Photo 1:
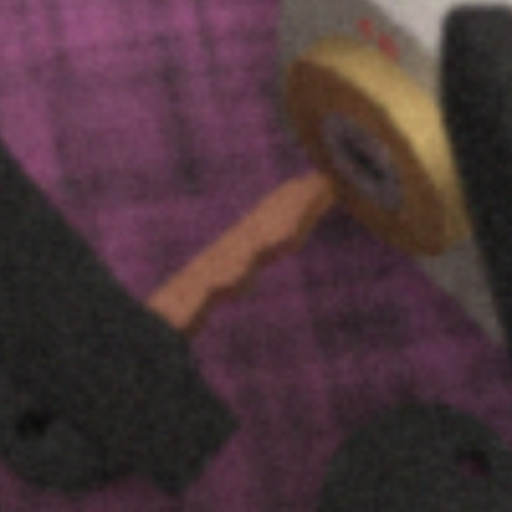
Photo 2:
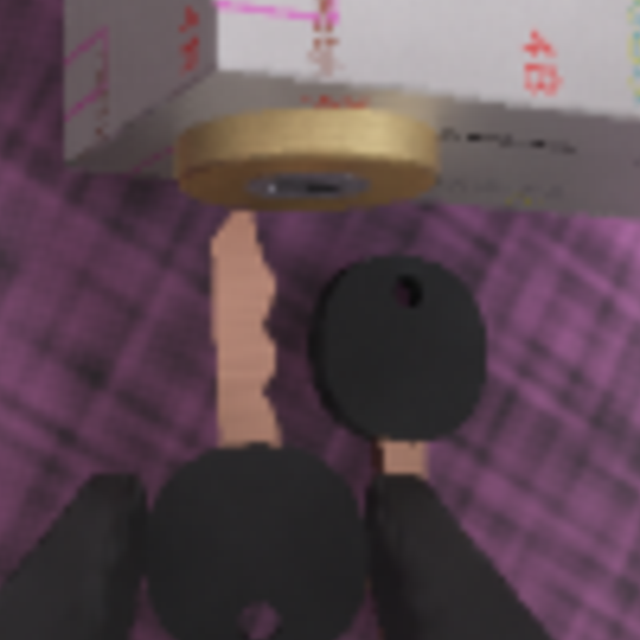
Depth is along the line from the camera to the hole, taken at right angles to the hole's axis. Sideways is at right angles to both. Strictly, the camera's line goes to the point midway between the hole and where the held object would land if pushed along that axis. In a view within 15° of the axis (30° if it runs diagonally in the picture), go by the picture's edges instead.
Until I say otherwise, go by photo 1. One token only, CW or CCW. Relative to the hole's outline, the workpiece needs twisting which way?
CW

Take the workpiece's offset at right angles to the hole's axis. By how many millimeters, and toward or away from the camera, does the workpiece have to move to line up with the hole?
8.8 mm toward the camera.

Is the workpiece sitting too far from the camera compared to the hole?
Yes

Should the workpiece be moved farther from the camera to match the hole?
No

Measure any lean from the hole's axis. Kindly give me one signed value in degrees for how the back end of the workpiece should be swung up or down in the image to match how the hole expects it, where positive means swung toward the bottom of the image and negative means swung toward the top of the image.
-4°
